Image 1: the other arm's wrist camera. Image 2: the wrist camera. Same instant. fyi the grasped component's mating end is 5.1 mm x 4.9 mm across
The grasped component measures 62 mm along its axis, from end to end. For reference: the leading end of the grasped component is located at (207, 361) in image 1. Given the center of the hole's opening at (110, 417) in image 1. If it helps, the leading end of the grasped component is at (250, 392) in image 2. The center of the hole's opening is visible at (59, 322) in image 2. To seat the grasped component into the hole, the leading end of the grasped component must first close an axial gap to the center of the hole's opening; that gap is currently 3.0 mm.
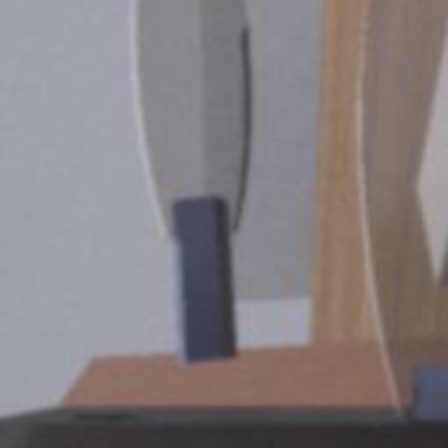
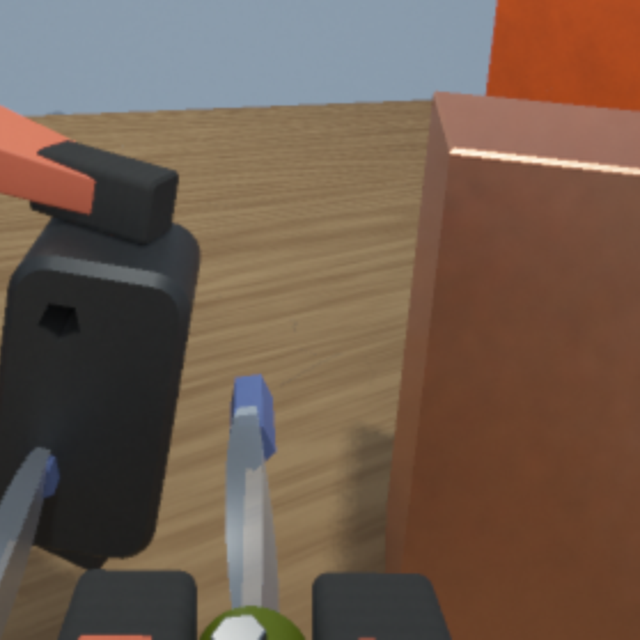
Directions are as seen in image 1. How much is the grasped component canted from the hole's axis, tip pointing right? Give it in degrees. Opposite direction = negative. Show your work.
Tip at (207, 361)
30 mm back along its center line: (189, 25)
If it were straight, that would be at (219, 23)
The difference has a component of 29.3 px left
At about 10.57 px/mm, that's 29.3 / 10.57 = 2.8 mm
Its back end leans asin(2.8 / 30) = 5° that way, so its tip points right
=> 5
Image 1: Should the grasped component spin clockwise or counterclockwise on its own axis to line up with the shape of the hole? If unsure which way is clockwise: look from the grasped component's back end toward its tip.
Clockwise
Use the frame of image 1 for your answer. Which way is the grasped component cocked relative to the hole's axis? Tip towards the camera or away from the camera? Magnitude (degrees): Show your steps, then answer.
Tip at (207, 361)
30 mm back along its center line: (189, 25)
If it were straight, that would be at (219, 23)
The difference has a component of 1.4 px away from the camera
At about 3.17 px/mm, that's 1.4 / 3.17 = 0.4 mm
Its back end leans asin(0.4 / 30) = 1° that way, so its tip points towards the camera
=> 1° towards
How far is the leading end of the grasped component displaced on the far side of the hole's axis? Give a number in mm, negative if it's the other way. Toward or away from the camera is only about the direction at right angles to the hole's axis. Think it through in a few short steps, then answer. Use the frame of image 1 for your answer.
Image 1: tip at (207, 361), hole at (110, 417)
Image 2: tip at (250, 392), hole at (59, 322)
Let g be the gap along the axis, d the offset away from image 1's camera, and s the offset to the right in image 1
s ≈ 6.6 mm
In image 1 it looks 4.3 mm out along the axis: 1.0 g + 0.05 d = 4.3
In image 2 it looks 24.6 mm across the axis (right is positive): 0.91 d + 0.42 s = 24.6
Solving: g = 3.1 mm, d = 24.0 mm
=> 24.0
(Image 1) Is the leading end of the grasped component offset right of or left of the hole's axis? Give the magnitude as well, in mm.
6.6 mm right
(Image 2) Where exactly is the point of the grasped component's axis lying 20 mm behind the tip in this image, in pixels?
(251, 480)
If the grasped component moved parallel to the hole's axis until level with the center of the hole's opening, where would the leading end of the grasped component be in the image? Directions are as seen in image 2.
(251, 379)
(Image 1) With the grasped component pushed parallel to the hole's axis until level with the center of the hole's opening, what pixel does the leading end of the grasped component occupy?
(206, 400)
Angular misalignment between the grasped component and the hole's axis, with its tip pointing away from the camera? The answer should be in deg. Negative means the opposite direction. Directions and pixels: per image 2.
5
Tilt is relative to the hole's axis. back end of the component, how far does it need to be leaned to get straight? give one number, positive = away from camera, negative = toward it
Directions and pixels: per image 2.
+5°
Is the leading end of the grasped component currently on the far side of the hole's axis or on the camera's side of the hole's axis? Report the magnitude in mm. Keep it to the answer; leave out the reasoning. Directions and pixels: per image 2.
1.4 mm to the far side
